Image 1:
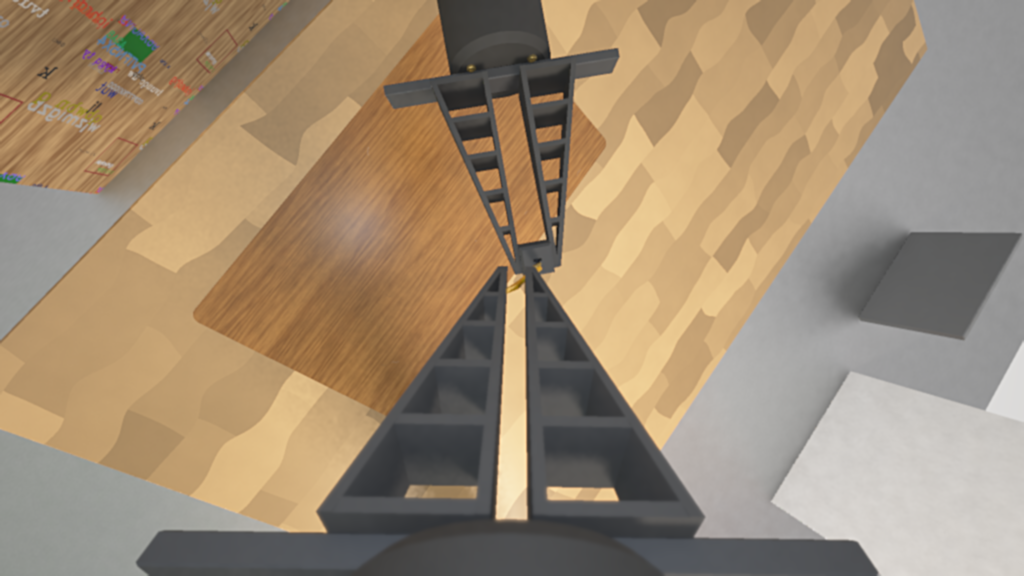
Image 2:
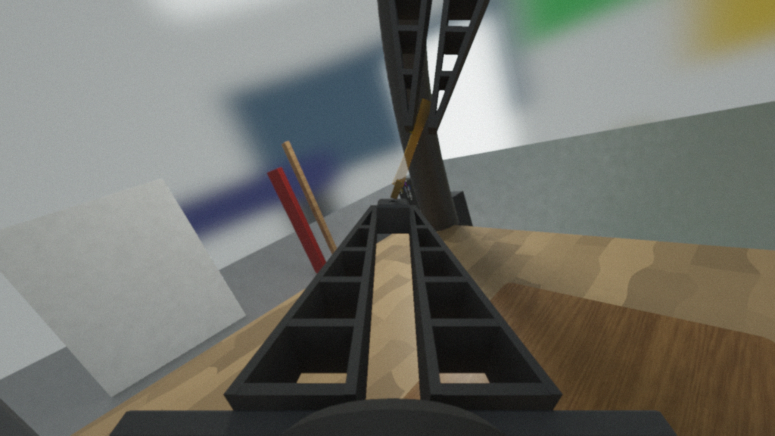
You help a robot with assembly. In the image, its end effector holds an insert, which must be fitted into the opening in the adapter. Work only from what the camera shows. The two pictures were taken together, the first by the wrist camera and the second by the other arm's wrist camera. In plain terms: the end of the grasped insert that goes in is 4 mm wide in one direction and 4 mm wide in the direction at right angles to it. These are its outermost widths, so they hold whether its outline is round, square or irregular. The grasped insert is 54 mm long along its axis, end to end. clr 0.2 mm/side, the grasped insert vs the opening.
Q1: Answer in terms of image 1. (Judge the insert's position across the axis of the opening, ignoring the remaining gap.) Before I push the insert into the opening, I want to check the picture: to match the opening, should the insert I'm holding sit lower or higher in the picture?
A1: higher
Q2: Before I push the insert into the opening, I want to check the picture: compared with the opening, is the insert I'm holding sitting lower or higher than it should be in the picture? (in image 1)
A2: lower
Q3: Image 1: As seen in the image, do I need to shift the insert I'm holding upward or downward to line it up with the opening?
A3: upward
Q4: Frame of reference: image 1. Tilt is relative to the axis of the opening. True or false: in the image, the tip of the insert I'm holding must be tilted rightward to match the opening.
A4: False
